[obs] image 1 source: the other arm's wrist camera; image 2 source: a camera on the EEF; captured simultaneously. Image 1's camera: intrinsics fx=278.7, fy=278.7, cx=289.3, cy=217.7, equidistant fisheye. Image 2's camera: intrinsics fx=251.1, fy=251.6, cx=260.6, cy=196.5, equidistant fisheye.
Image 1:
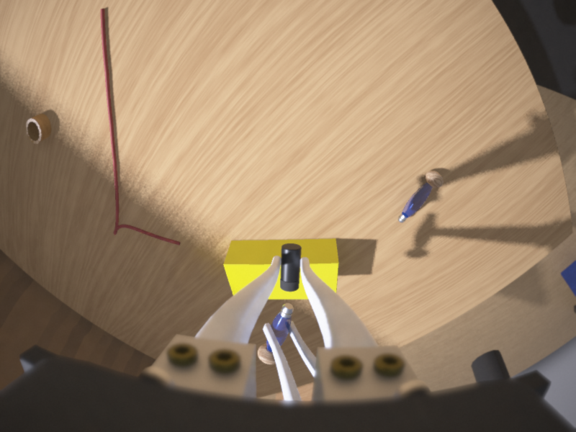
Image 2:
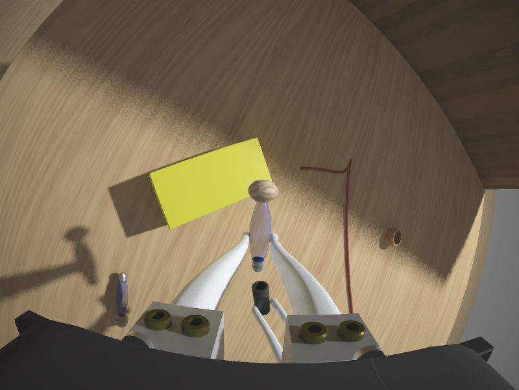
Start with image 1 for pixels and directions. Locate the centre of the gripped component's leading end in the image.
(288, 306)
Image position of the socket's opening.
(289, 287)
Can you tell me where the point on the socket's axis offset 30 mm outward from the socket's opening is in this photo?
(287, 327)
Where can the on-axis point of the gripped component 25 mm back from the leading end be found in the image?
(278, 331)
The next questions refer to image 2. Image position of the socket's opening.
(260, 286)
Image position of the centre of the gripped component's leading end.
(257, 270)
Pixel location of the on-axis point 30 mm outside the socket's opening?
(256, 252)
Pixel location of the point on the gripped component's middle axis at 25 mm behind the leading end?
(259, 234)
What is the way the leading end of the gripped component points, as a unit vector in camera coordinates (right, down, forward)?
[-0.07, 0.98, 0.18]
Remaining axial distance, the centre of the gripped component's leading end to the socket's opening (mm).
14 mm
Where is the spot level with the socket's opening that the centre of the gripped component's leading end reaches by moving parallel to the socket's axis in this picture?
(259, 285)
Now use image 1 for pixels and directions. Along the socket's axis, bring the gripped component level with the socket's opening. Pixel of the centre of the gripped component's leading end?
(289, 286)
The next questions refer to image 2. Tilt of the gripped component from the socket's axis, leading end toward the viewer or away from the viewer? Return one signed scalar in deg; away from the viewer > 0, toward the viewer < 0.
-15
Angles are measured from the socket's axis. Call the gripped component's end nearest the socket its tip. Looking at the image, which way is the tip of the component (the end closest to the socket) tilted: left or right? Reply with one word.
left
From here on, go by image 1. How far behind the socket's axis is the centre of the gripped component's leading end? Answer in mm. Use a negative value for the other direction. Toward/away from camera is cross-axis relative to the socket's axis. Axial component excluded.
1
